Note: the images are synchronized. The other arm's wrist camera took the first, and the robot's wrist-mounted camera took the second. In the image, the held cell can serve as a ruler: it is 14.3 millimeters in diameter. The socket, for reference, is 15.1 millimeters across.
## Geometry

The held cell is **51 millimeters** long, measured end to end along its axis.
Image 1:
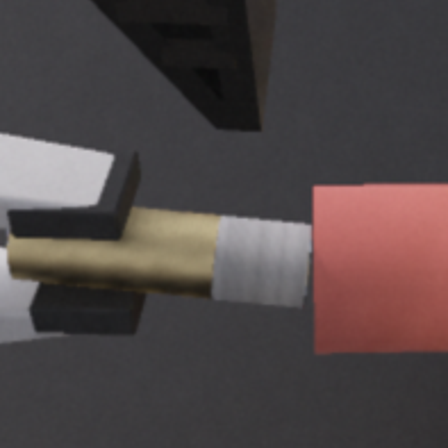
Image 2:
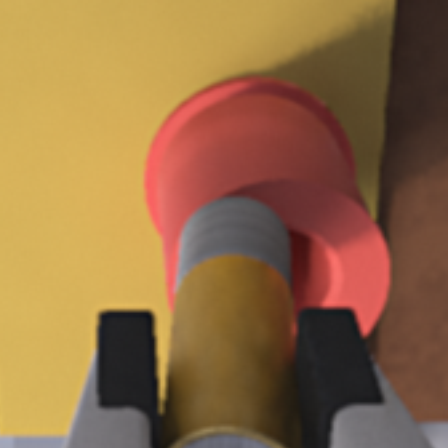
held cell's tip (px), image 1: (309, 266)
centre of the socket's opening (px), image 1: (314, 269)
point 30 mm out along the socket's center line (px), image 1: (147, 271)
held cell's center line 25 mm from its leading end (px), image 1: (164, 252)
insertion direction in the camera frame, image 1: [1.00, -0.01, 0.02]
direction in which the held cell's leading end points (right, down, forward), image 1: [0.99, 0.10, 0.04]
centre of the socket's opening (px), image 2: (277, 282)
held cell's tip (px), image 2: (234, 244)
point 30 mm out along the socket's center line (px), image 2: (311, 402)
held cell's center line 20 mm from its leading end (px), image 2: (232, 324)
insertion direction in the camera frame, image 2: [0.01, -0.45, 0.89]
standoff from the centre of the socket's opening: 1 mm
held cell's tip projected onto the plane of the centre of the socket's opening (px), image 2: (233, 241)
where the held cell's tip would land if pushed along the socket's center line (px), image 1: (314, 266)

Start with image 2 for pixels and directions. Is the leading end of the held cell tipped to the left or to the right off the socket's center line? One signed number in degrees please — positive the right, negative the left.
6

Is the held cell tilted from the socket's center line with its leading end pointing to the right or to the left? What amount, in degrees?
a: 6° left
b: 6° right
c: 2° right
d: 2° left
b

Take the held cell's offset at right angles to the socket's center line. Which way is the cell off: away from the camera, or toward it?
toward
